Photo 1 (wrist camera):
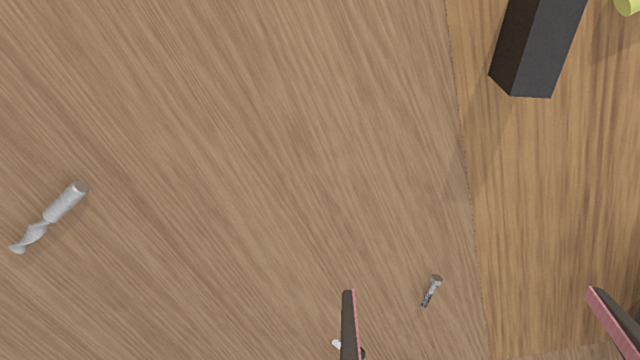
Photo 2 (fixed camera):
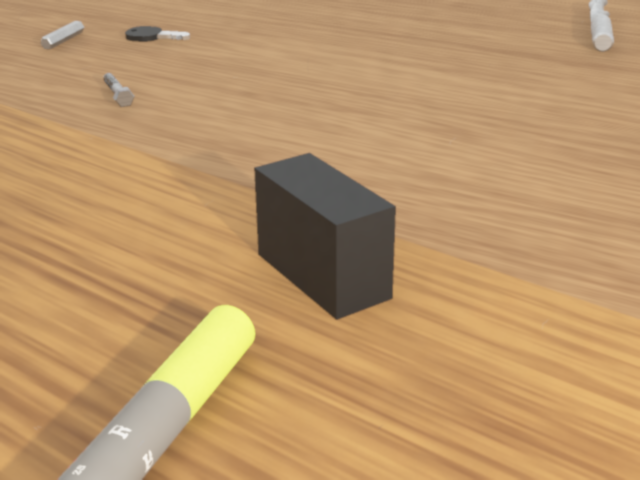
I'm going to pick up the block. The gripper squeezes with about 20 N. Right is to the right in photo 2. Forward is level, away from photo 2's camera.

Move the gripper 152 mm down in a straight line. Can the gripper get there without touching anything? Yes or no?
Yes
